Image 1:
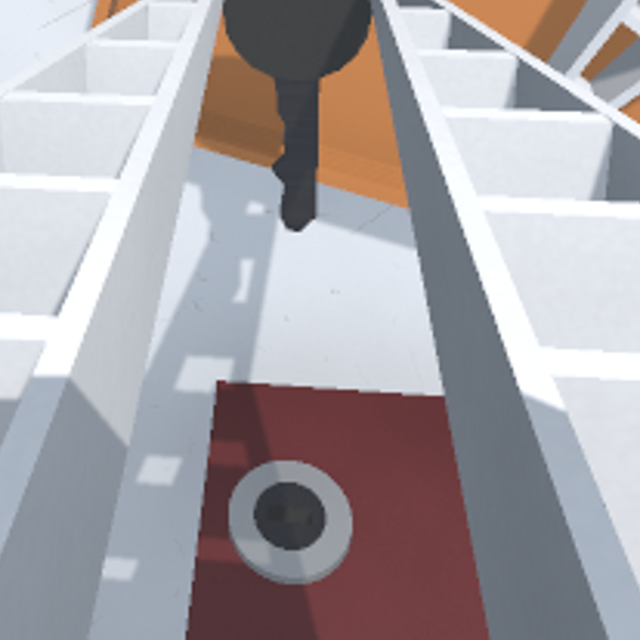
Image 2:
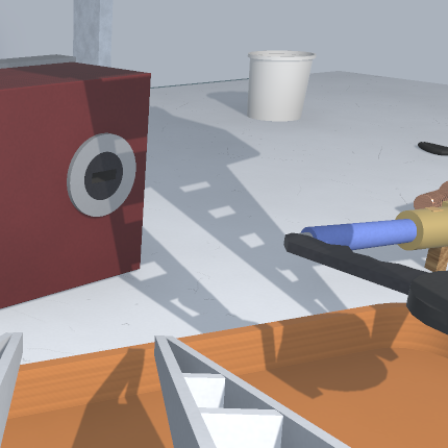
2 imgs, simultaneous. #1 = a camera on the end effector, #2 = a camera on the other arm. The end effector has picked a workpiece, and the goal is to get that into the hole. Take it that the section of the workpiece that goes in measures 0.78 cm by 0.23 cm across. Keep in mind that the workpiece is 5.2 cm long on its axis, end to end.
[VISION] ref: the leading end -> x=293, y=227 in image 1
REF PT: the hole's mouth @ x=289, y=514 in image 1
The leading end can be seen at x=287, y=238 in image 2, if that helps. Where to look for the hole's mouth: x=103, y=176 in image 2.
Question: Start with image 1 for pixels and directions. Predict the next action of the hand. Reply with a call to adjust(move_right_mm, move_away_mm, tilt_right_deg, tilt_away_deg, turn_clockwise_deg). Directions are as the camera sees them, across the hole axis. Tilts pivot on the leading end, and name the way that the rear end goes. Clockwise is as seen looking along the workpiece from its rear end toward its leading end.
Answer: adjust(0.0, 0.0, 0, 0, 0)
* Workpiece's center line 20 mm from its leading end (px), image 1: x=295, y=122
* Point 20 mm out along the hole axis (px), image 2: x=152, y=192
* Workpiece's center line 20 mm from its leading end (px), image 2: x=375, y=268
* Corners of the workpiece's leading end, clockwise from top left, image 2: x=285, y=234, x=292, y=232, x=290, y=242, x=283, y=244
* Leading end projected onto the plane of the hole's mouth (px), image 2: x=103, y=176
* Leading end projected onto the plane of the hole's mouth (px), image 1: x=289, y=514
